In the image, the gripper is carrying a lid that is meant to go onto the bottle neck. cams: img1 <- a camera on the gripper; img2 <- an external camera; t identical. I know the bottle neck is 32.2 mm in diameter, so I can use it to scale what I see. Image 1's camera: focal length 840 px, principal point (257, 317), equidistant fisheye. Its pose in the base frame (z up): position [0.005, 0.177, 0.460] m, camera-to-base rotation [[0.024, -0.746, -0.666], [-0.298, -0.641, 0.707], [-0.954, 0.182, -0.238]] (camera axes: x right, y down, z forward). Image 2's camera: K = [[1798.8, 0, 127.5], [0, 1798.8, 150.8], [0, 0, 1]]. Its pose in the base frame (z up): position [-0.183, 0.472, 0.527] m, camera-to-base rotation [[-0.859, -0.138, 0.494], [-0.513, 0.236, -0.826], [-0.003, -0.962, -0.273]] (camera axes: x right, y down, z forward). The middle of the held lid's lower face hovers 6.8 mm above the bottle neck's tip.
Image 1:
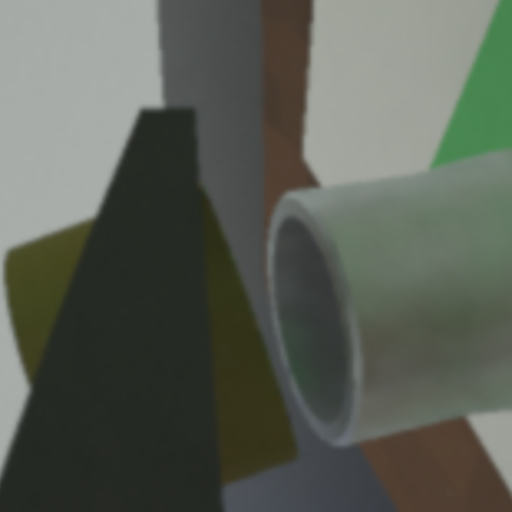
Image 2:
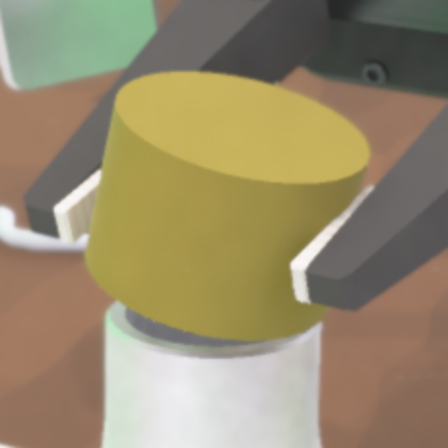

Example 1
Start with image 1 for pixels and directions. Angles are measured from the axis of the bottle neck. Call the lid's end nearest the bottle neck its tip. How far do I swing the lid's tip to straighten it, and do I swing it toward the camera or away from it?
10°, away from the camera
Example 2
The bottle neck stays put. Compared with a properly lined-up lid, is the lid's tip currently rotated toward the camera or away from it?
The tip is rotated 10° toward the camera.
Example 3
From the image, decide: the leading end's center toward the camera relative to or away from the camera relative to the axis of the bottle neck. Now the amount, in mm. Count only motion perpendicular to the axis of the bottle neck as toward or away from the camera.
Away, 2.0 mm
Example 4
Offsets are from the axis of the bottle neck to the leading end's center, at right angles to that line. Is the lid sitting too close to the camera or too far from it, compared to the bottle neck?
Too far
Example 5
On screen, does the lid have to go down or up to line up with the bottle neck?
Down
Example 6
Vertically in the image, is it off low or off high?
High
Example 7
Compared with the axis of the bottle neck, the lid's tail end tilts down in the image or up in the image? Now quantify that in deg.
Down, 9°
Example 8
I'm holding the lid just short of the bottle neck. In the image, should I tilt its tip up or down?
Down
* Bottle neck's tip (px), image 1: (306, 320)
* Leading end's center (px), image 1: (248, 319)
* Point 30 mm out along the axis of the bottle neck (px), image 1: (65, 367)
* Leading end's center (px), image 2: (207, 276)
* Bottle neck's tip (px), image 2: (212, 313)
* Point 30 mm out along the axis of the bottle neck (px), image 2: (214, 119)
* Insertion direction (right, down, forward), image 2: [0.00, 0.96, 0.27]
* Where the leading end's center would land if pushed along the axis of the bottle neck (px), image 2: (206, 319)
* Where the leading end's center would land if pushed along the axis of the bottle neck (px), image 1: (299, 309)
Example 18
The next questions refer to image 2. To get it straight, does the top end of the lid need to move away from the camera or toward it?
Away
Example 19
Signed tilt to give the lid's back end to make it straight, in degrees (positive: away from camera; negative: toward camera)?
+8°
